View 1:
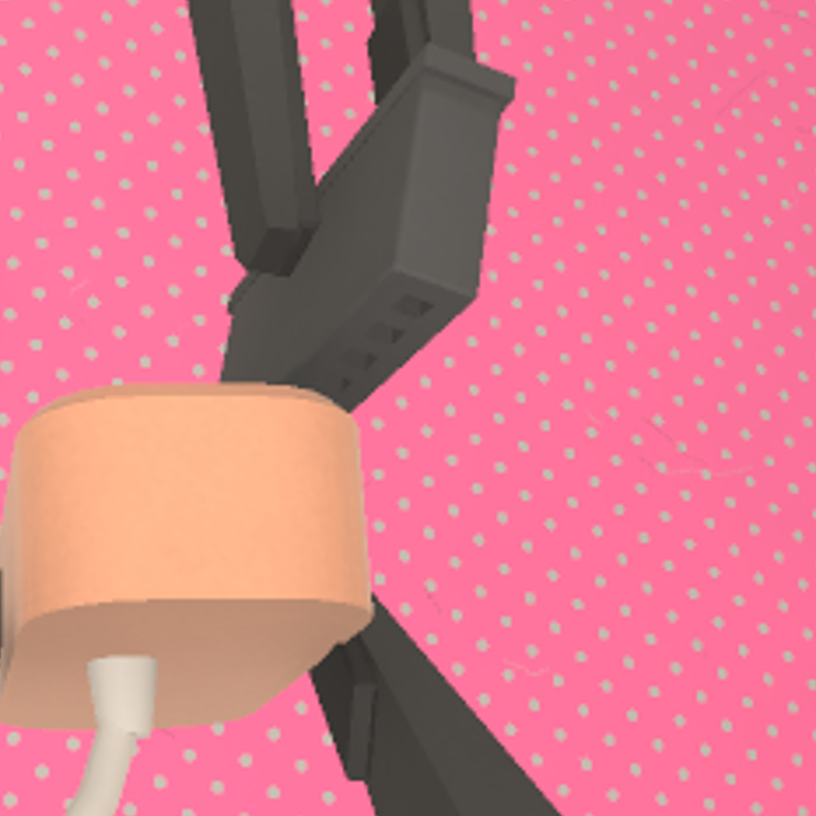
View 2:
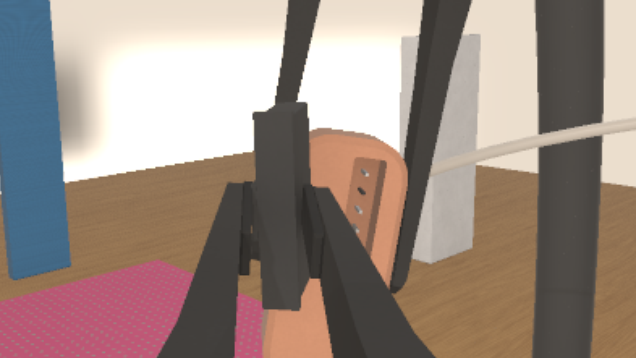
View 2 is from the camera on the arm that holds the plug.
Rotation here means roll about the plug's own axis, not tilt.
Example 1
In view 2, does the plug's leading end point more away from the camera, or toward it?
away
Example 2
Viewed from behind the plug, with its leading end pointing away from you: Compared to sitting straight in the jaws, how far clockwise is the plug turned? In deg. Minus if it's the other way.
-6
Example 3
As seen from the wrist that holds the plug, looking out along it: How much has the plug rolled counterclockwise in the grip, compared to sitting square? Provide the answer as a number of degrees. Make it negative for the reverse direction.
6
